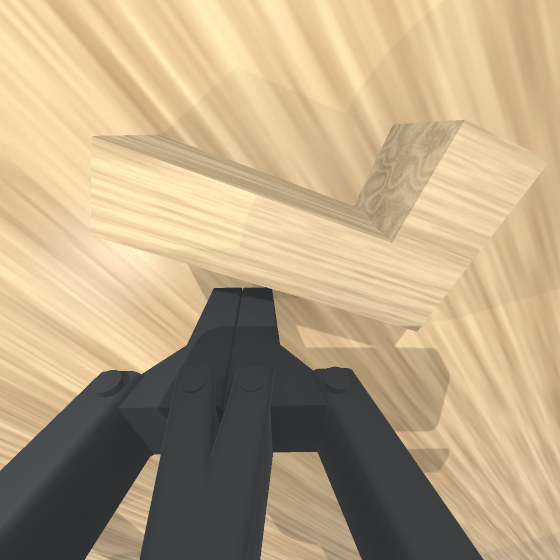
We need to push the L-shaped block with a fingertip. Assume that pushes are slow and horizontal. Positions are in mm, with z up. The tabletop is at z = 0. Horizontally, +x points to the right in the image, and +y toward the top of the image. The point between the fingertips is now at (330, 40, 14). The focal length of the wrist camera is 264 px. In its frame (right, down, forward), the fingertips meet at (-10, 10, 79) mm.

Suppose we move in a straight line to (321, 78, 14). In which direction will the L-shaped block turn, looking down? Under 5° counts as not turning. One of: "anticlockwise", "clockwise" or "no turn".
clockwise

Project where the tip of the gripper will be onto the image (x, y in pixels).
(196, 177)
